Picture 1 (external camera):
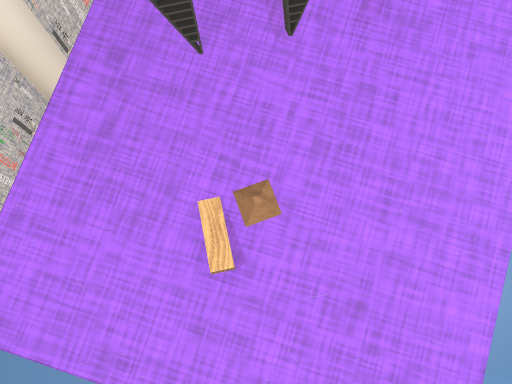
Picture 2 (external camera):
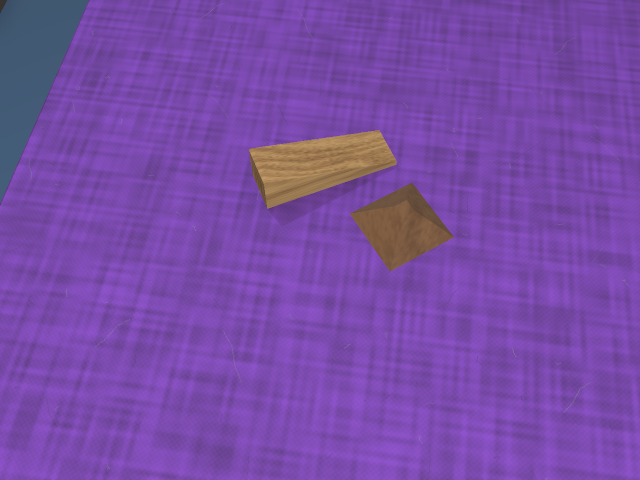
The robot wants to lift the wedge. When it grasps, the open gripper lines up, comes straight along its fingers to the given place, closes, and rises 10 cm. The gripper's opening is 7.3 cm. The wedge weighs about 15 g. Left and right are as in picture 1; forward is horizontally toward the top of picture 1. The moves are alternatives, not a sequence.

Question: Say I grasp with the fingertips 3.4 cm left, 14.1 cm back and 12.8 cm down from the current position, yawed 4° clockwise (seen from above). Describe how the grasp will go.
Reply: A finger hits the pyramid on the way in.

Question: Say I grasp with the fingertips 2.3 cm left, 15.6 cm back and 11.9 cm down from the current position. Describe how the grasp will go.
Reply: It's held firmly, and lifts cleanly.

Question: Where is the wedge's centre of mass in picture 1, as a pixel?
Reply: (217, 243)

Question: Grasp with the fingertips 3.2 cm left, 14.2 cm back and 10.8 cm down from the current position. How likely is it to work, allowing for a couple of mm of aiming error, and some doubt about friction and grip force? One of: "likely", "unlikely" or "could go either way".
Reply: unlikely

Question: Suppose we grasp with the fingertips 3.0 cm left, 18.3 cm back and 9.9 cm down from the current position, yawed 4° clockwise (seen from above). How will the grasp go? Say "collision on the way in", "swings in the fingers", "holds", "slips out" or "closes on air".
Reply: closes on air

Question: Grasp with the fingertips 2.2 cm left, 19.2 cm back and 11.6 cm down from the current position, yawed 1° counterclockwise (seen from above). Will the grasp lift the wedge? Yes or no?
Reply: Yes

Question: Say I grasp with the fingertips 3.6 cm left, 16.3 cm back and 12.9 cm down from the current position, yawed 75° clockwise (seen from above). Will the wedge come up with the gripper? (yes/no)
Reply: no

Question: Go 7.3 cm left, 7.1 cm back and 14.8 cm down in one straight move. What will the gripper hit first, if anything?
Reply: The table

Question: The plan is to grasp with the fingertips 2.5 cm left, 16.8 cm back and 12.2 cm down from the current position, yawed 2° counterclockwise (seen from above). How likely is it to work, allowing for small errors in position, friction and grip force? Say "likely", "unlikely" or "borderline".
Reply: likely
